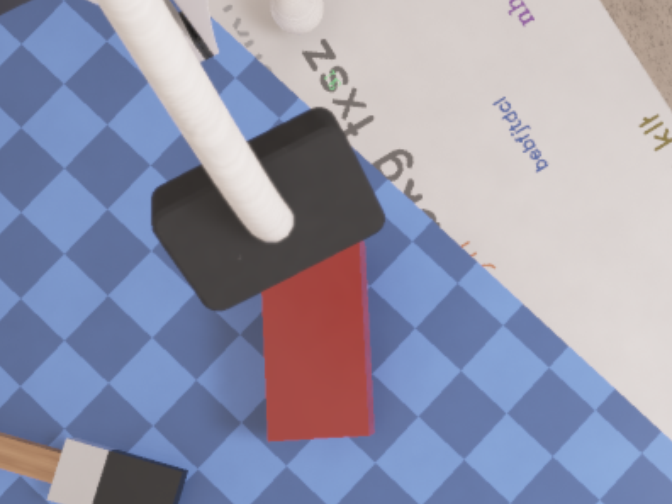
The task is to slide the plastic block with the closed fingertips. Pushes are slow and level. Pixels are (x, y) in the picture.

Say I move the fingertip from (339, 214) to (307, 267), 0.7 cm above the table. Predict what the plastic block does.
It slides, and turns counterclockwise by about 10° (seen from above).
